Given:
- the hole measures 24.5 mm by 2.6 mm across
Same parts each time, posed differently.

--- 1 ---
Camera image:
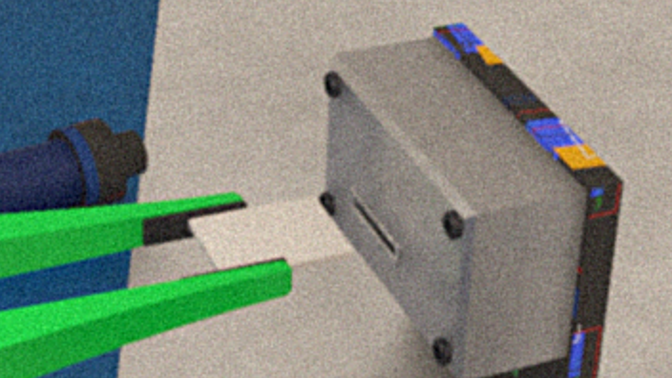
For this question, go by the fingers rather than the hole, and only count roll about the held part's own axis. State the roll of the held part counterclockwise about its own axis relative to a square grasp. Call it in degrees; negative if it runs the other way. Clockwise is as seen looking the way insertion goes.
-2.7
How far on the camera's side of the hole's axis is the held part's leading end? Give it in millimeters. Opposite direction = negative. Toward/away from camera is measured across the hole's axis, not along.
-0.8
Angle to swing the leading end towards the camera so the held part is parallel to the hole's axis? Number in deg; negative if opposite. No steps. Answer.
-0.5
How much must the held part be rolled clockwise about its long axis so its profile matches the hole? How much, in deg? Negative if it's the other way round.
-2.7
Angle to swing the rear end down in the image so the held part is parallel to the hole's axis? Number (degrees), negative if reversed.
0.2
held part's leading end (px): (333, 226)
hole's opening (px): (372, 227)

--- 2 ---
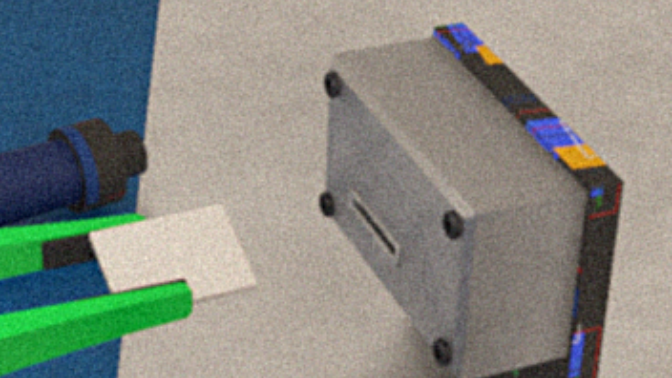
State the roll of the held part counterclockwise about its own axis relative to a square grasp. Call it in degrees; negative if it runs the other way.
-20.1
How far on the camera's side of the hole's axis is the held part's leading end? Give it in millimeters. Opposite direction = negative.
1.2
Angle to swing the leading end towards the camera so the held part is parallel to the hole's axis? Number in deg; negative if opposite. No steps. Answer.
-1.2
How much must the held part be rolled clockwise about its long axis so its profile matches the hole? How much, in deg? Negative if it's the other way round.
-20.1
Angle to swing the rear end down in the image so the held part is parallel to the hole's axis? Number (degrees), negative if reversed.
-1.4
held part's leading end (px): (239, 245)
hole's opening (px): (372, 227)

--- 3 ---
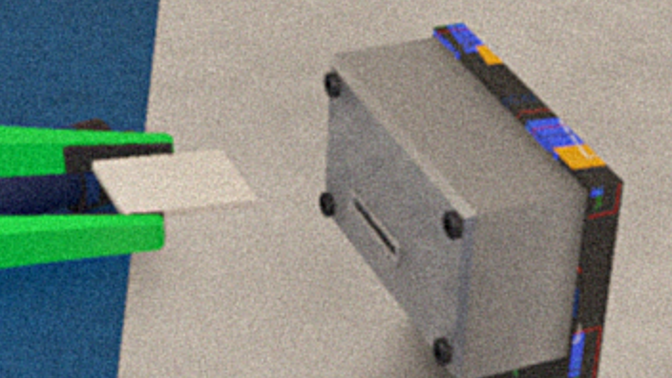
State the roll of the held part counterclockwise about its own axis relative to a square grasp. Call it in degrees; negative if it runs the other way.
3.4
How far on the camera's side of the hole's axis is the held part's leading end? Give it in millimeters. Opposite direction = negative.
-6.4
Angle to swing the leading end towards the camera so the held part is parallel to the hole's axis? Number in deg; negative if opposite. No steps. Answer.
3.5
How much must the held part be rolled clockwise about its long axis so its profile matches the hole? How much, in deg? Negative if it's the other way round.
0.0
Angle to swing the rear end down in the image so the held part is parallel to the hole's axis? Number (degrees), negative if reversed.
4.6
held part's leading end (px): (239, 177)
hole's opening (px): (372, 227)

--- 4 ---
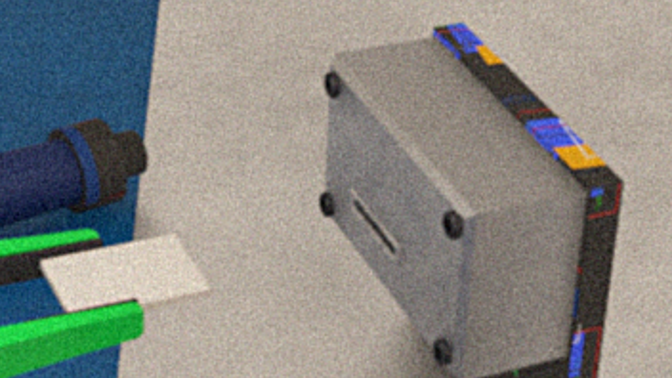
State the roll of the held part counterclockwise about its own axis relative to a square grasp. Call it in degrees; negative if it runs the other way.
0.0
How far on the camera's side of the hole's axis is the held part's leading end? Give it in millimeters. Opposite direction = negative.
0.0
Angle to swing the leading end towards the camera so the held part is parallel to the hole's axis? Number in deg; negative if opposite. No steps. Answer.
0.0
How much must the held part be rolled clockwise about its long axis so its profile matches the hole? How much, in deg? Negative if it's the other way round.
0.0
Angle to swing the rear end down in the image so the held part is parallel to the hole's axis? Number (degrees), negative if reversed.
0.0
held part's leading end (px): (192, 264)
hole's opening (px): (372, 227)

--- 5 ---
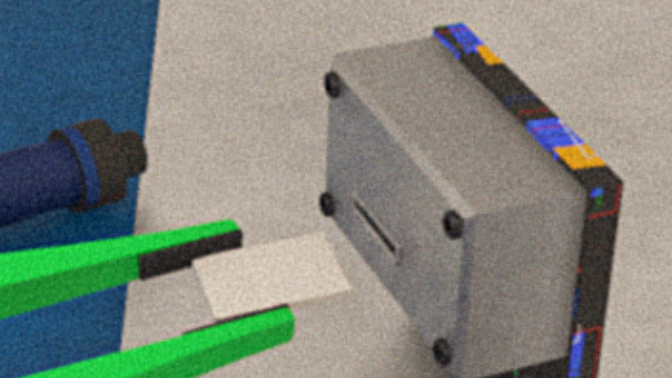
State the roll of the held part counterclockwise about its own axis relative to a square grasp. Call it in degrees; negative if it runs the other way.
9.3
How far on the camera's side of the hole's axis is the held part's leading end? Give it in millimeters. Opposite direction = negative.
7.1
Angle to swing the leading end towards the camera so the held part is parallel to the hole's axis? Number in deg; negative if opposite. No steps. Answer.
-9.1
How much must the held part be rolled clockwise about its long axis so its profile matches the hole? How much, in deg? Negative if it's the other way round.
-0.6
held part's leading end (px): (337, 263)
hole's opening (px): (372, 227)
